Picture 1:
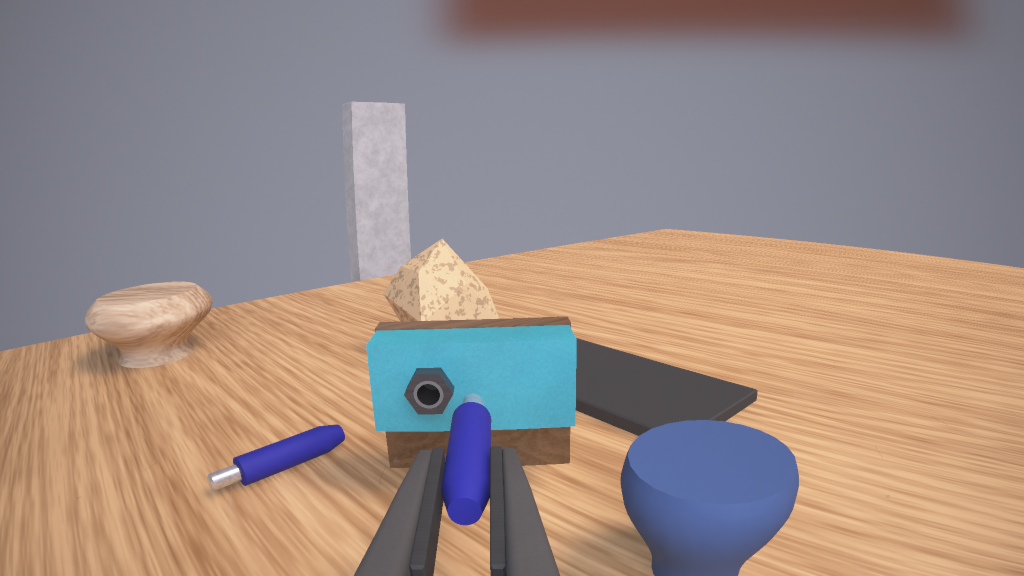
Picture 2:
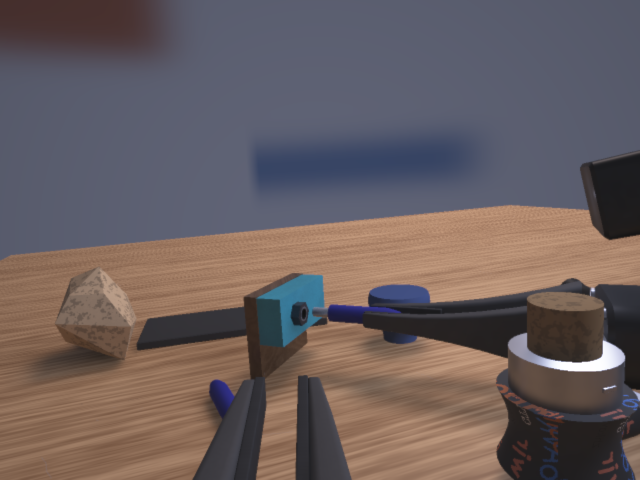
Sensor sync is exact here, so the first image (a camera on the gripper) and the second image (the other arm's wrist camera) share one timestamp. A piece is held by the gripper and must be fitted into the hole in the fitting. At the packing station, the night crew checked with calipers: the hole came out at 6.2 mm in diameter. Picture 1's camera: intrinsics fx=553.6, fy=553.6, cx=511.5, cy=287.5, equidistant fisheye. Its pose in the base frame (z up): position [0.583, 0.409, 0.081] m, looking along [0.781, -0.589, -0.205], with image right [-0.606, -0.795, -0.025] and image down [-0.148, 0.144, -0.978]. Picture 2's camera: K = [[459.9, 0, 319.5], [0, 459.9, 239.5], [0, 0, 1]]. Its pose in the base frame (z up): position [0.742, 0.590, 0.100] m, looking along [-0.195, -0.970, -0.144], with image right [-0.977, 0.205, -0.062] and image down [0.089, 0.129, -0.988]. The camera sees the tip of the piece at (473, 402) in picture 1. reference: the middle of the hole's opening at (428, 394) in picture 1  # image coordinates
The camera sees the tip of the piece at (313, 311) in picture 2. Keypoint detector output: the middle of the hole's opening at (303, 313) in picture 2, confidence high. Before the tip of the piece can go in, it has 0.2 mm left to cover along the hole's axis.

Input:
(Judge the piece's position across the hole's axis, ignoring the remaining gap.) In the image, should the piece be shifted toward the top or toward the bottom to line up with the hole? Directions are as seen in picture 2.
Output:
Toward the bottom
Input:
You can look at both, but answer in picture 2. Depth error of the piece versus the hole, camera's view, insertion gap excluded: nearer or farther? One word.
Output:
farther
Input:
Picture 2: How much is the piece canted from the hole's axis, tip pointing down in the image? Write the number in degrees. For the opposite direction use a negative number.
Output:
0
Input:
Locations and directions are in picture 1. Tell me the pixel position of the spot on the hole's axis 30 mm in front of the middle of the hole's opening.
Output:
(413, 448)
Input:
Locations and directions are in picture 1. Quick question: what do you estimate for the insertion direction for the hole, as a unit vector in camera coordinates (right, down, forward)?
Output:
[-0.03, -0.20, 0.98]
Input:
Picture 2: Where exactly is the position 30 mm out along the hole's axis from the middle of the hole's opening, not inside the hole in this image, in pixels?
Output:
(355, 317)
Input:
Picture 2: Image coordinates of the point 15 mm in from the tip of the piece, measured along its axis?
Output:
(337, 313)
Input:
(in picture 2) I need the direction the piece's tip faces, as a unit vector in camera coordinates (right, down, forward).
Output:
[-0.92, 0.00, 0.40]
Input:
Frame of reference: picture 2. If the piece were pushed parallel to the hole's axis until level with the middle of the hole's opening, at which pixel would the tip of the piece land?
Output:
(312, 311)
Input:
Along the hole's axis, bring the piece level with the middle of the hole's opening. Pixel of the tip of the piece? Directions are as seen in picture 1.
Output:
(473, 401)
